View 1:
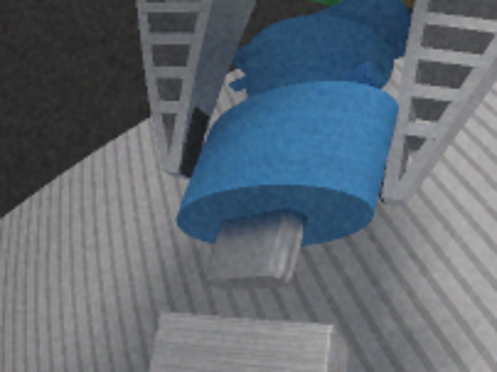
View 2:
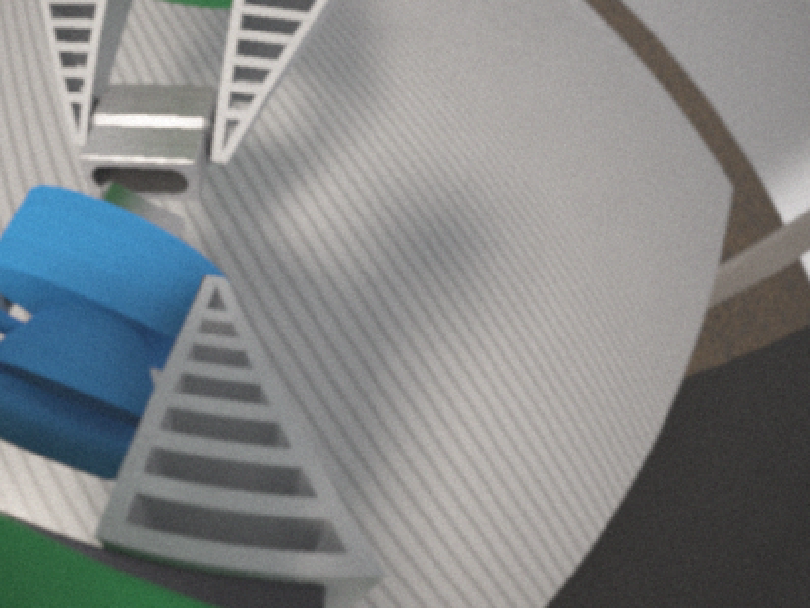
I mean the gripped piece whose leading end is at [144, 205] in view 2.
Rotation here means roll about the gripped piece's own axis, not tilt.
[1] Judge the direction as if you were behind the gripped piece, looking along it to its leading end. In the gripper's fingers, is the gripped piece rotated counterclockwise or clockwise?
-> clockwise
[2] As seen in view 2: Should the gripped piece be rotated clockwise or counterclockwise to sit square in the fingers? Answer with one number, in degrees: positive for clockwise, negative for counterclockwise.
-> -30.5
